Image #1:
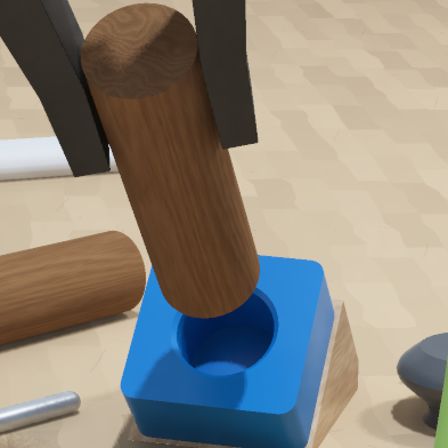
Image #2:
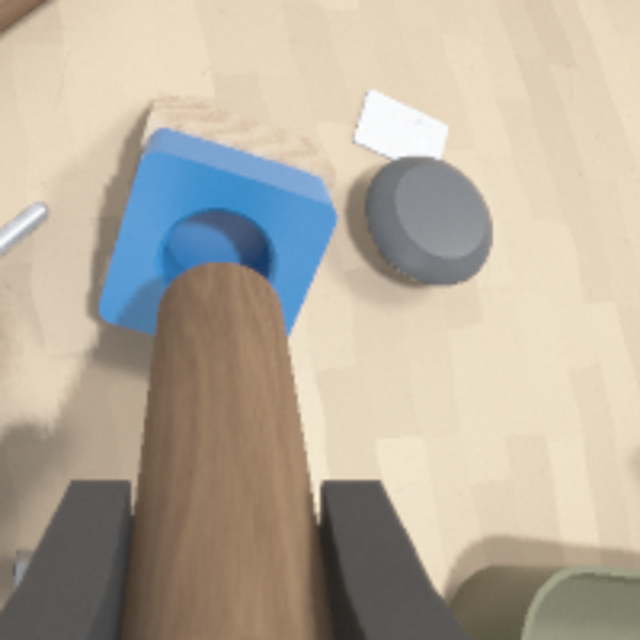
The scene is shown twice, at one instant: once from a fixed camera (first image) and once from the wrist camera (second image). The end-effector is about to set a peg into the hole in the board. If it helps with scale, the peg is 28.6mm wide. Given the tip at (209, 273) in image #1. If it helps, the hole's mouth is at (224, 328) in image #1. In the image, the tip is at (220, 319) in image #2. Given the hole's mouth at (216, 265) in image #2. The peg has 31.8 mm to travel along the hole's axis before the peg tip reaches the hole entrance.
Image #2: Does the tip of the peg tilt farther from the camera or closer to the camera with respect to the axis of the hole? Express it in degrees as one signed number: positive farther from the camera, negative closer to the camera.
0
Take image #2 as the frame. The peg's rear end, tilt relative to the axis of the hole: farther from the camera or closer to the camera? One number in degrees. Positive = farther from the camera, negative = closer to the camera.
0
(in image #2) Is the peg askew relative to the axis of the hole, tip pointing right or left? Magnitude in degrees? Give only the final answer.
1 degree left
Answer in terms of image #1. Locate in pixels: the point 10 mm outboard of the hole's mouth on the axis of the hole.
(218, 311)
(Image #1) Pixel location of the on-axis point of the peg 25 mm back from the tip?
(194, 226)
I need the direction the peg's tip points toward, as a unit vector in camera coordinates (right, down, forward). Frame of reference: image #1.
[0.09, 0.59, 0.81]
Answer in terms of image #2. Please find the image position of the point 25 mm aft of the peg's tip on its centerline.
(221, 375)
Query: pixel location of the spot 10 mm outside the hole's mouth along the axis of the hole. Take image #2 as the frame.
(215, 280)
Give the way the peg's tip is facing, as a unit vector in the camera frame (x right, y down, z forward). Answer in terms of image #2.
[0.01, -0.61, 0.79]
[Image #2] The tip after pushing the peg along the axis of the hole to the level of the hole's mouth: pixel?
(220, 265)
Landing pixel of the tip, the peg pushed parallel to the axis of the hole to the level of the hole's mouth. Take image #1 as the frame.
(228, 328)
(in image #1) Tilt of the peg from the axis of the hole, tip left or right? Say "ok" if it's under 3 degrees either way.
ok
